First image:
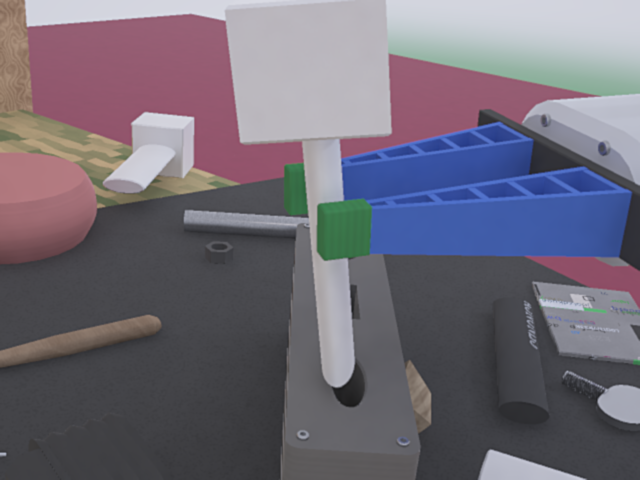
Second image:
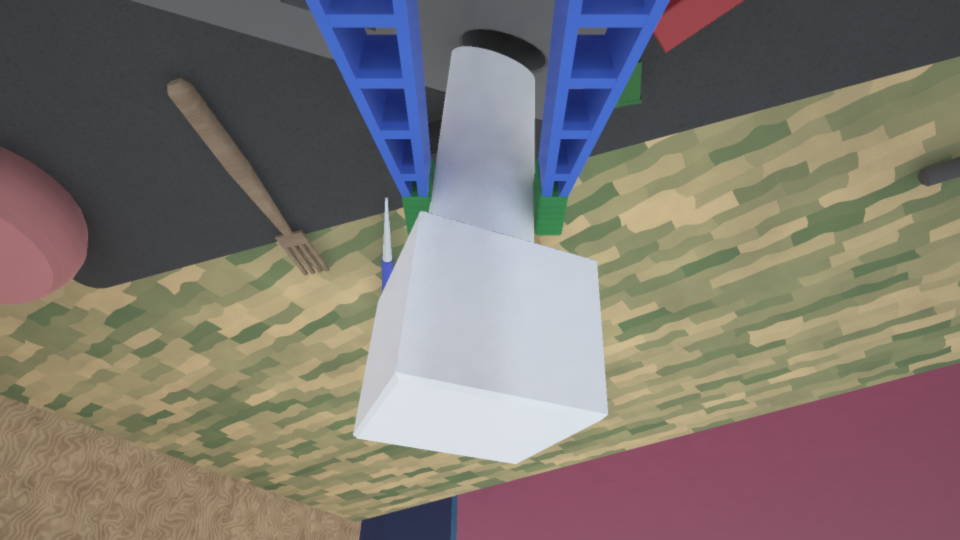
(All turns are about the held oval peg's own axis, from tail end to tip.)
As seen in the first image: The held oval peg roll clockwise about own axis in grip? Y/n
yes
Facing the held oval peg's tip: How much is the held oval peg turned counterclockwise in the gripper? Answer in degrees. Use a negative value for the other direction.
21
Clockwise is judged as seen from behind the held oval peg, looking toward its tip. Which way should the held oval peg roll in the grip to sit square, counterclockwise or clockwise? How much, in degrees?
counterclockwise, 21 degrees
